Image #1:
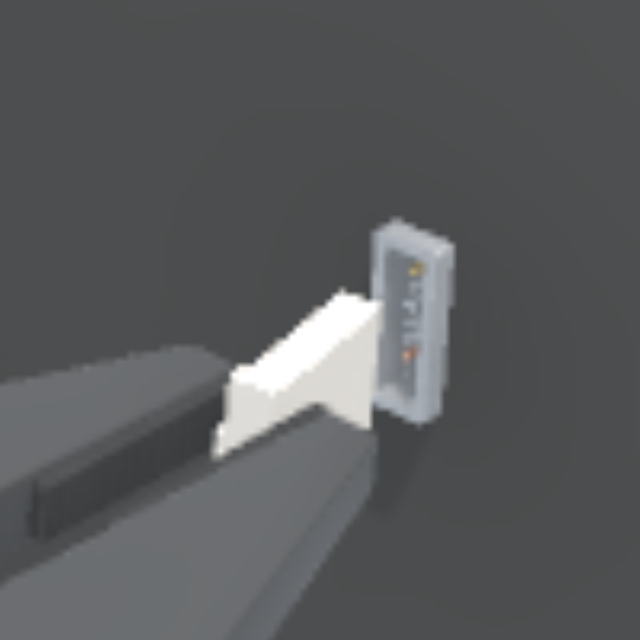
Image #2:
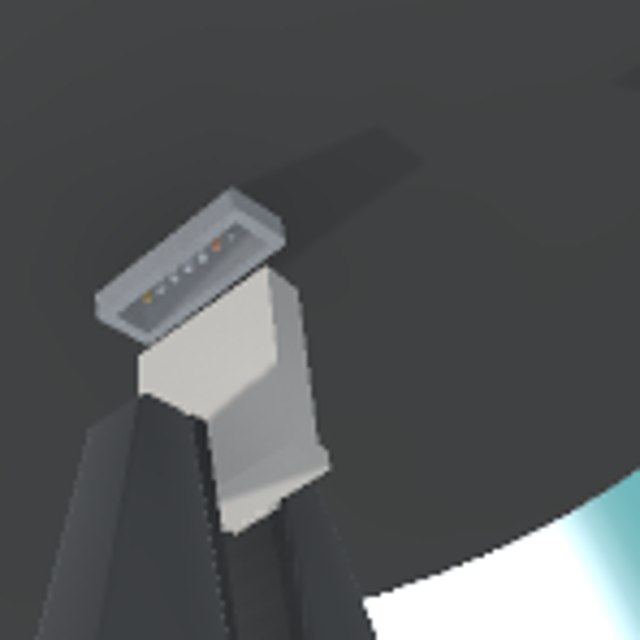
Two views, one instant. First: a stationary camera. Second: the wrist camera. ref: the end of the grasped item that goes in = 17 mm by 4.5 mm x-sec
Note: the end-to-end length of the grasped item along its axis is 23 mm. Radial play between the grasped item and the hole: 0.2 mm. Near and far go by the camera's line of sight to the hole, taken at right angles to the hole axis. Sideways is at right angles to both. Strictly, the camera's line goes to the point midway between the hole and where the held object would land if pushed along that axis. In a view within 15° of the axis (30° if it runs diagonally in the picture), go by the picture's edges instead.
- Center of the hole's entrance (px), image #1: [399, 327]
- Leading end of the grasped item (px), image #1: [356, 369]
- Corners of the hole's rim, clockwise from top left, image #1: [386, 245], [425, 261], [413, 409], [375, 392]
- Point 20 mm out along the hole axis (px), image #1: [279, 398]
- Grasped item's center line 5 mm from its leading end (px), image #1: [332, 390]
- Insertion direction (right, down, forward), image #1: [0.72, -0.28, 0.64]
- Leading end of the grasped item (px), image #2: [216, 321]
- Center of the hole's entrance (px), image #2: [190, 280]
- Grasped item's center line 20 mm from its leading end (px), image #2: [226, 481]
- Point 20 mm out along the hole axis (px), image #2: [218, 441]
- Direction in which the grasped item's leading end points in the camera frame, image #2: [-0.01, -0.74, 0.68]
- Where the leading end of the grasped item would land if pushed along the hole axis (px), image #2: [206, 269]
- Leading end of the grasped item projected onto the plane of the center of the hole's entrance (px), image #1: [397, 345]
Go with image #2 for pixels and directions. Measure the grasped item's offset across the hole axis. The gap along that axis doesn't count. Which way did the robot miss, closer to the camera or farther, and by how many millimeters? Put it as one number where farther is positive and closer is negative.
-1.2 mm
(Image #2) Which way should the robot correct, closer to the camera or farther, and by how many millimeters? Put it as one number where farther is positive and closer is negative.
+1.2 mm
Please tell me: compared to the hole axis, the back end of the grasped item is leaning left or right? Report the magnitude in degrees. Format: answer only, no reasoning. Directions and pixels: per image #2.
Left, 5°
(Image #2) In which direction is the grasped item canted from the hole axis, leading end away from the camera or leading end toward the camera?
Away
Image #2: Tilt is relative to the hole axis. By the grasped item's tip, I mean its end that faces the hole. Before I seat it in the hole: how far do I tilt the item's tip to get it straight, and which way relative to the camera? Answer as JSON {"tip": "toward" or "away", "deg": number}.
{"tip": "toward", "deg": 7}
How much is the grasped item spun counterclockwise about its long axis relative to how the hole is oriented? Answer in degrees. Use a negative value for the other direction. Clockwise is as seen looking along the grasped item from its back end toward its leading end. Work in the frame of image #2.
-2
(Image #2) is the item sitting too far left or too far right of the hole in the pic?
too far right
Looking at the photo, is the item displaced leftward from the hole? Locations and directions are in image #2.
No
